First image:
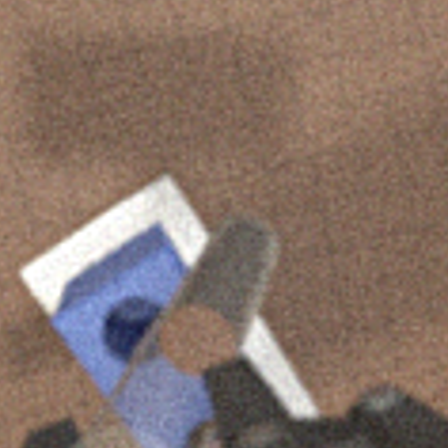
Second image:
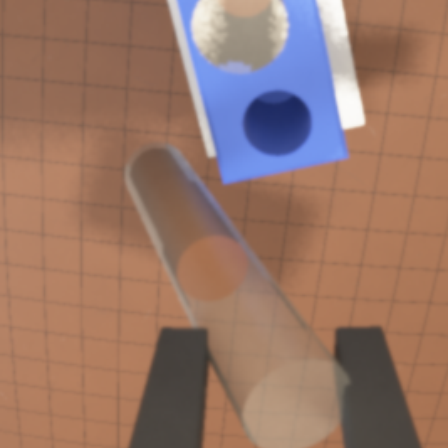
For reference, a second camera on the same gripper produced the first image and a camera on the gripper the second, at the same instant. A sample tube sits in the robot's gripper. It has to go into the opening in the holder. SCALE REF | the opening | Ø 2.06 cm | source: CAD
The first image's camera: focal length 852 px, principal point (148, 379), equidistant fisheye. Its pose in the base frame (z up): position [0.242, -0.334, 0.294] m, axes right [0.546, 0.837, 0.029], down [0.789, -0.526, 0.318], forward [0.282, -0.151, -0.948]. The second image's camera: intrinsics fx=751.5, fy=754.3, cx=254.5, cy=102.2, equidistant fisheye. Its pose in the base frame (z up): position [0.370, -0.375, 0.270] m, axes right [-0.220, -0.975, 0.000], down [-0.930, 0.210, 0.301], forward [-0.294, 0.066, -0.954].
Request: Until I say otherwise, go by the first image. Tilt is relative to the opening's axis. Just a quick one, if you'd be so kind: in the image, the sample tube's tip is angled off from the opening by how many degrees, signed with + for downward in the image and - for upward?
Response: -8.6°

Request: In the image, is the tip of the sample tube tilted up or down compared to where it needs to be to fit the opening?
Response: up

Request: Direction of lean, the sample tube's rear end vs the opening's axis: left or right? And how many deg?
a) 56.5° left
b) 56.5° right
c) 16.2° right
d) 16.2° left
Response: d

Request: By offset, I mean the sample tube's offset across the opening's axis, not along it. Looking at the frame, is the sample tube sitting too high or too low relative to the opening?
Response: Too high

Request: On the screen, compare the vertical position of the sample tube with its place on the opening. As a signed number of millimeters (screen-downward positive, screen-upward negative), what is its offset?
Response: -25.5 mm

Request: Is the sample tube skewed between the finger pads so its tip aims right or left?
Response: right
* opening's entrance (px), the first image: (137, 331)
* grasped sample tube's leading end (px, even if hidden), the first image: (244, 245)
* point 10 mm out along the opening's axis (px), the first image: (138, 340)
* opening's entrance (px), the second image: (277, 123)
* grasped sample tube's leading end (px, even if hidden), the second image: (155, 171)
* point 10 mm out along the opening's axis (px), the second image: (278, 135)
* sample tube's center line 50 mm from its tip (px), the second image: (196, 241)
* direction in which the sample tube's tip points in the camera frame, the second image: [-0.31, -0.24, 0.92]
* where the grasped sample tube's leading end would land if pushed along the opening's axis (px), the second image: (157, 166)
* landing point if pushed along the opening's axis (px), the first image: (242, 242)

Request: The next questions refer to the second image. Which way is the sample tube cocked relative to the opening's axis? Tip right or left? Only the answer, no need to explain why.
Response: left

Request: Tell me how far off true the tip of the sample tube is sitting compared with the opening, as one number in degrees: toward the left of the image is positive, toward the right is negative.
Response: 17.7°
